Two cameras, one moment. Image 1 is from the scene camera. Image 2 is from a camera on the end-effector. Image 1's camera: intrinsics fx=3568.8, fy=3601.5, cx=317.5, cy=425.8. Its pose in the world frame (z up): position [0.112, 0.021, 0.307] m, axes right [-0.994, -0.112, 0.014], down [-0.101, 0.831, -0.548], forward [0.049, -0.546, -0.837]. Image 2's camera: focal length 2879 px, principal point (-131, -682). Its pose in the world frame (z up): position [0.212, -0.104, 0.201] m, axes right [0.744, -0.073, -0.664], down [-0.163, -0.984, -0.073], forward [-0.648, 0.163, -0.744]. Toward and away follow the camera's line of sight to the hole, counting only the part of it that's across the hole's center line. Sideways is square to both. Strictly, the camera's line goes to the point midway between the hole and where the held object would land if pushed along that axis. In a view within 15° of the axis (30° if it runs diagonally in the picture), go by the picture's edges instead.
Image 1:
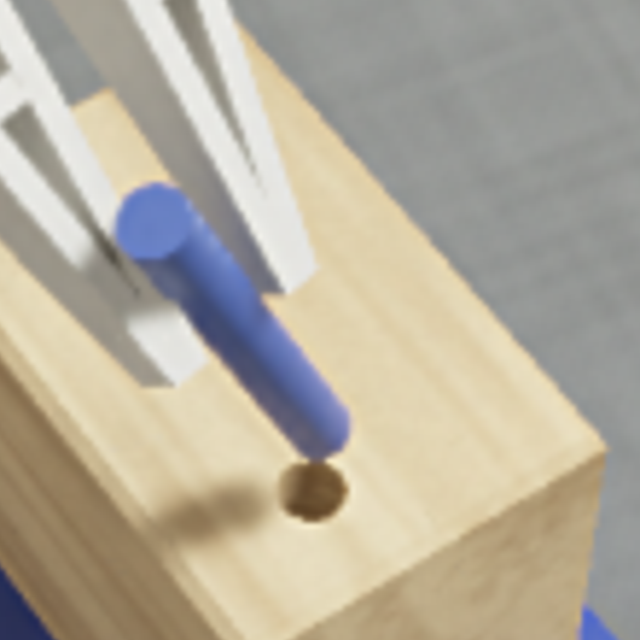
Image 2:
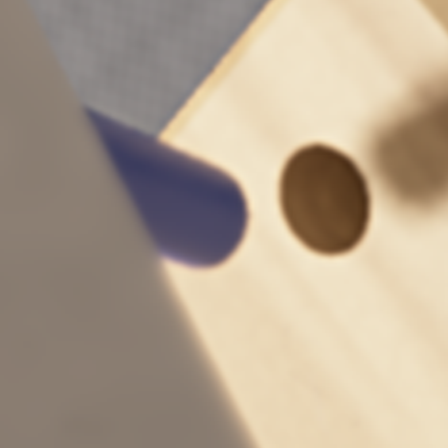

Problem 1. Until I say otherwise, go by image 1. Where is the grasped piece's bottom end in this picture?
(319, 428)
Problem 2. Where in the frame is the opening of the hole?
(311, 490)
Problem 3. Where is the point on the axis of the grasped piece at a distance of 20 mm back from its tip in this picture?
(255, 348)
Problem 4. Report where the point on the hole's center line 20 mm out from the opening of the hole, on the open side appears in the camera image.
(315, 343)
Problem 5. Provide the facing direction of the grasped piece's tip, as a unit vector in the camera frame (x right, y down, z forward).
[0.22, 0.28, 0.93]
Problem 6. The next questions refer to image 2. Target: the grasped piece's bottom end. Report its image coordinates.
(201, 216)
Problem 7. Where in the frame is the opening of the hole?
(323, 199)
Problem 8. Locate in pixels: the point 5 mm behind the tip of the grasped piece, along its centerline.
(159, 199)
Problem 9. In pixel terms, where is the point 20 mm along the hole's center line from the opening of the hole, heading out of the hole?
(86, 266)
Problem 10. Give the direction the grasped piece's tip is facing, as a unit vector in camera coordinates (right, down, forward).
[0.49, 0.40, 0.78]
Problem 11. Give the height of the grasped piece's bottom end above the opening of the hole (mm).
9.9
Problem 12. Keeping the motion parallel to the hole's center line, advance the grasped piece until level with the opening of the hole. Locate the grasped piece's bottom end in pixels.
(313, 185)
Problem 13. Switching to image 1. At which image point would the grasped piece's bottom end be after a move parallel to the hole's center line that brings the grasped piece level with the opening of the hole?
(317, 499)
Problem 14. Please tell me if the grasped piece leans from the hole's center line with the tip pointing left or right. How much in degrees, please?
13° right
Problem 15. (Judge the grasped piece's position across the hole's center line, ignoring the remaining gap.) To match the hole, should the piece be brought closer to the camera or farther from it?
Farther
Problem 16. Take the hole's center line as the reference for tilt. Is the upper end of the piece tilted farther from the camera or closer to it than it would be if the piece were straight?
closer
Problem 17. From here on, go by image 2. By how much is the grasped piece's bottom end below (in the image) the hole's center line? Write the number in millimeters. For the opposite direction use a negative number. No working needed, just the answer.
-0.8
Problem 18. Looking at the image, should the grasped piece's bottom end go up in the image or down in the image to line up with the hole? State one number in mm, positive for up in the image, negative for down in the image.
-0.8
